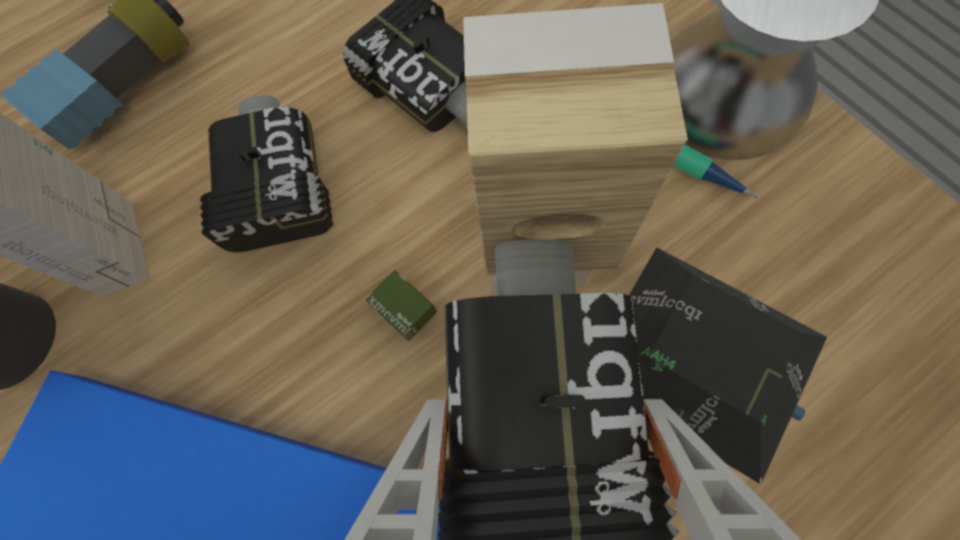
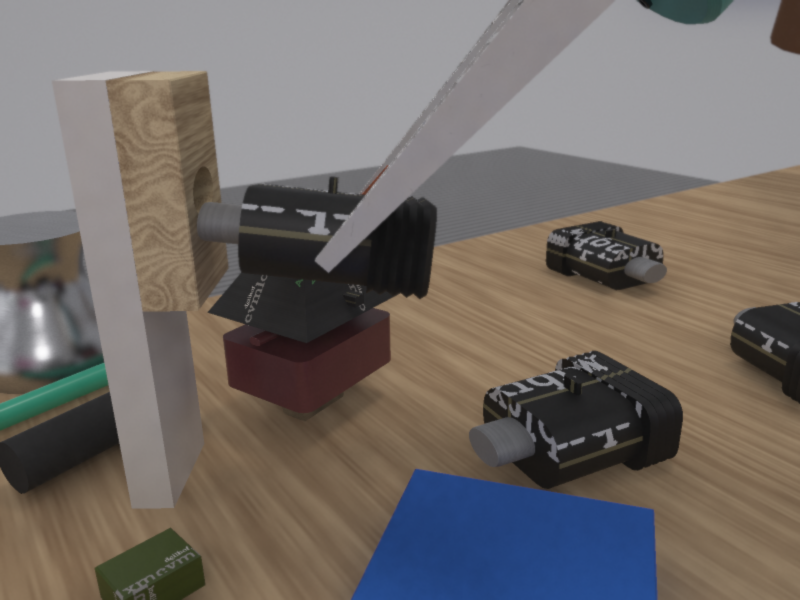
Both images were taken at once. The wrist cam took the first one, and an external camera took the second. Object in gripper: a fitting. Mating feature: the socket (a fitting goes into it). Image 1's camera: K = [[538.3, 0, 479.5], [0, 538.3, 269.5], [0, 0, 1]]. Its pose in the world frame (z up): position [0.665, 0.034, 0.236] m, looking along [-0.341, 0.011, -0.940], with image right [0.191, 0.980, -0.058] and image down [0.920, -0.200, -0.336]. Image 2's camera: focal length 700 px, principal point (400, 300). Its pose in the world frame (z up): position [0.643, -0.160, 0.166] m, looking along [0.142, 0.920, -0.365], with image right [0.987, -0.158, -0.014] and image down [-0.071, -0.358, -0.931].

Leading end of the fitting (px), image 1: (533, 245)
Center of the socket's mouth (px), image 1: (558, 227)
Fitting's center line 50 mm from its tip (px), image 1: (548, 459)
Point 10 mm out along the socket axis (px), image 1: (562, 267)
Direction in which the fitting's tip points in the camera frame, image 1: [-0.05, -0.98, 0.22]
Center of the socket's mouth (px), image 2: (203, 191)
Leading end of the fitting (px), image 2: (204, 221)
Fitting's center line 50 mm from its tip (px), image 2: (372, 239)
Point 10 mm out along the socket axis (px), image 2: (236, 190)
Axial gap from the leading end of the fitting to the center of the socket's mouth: 1.0 mm
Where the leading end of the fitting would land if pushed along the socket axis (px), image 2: (201, 221)
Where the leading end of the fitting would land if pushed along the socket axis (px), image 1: (533, 241)
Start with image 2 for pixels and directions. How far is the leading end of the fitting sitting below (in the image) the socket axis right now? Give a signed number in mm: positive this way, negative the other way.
+8.9
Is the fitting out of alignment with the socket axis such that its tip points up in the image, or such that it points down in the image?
Up
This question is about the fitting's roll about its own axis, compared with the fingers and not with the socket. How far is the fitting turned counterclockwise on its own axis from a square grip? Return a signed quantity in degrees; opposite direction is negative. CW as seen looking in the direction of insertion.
-7
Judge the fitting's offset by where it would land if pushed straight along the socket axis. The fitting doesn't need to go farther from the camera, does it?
Yes, it does.
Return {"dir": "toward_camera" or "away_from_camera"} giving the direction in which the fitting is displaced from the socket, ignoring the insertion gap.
{"dir": "toward_camera"}
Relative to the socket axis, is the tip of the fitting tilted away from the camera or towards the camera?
Towards
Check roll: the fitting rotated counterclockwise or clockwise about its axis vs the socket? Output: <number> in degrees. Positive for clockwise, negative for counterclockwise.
+11
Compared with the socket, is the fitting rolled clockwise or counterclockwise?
Clockwise
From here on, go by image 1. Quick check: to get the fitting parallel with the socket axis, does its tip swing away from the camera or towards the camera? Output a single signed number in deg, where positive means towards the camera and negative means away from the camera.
-7
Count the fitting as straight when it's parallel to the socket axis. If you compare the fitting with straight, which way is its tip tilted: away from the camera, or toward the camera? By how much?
Toward the camera, 7 degrees
